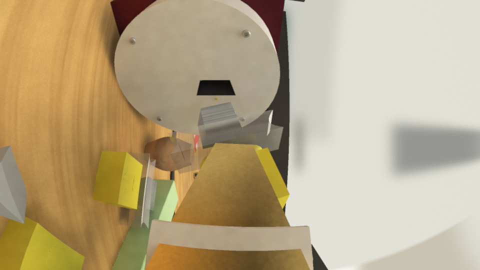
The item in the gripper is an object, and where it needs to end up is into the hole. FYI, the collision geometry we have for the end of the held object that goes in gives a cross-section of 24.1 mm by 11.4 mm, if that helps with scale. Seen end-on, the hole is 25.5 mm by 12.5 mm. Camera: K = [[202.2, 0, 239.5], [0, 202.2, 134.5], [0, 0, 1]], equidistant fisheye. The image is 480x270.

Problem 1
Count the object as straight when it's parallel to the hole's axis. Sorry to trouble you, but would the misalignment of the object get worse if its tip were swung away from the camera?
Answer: Yes
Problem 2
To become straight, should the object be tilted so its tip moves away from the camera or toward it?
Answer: It should be tilted so its tip moves toward the camera.
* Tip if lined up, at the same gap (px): (212, 107)
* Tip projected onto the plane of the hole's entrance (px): (218, 92)
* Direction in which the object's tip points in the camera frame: [-0.29, -0.72, 0.63]
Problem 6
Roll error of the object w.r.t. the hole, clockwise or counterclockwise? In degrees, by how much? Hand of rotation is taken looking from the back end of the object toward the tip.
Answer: Counterclockwise, 1.2°
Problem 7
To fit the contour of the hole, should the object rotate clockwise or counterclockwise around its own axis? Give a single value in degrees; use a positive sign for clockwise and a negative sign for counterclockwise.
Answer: 1.2
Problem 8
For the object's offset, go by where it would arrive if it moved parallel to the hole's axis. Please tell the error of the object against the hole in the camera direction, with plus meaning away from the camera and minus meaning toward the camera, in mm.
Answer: +3.3 mm
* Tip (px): (216, 112)
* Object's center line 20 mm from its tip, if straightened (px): (213, 140)
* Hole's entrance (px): (215, 87)
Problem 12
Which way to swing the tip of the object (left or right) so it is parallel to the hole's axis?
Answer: Right
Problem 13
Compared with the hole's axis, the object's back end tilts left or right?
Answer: Right
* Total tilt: 17.0°
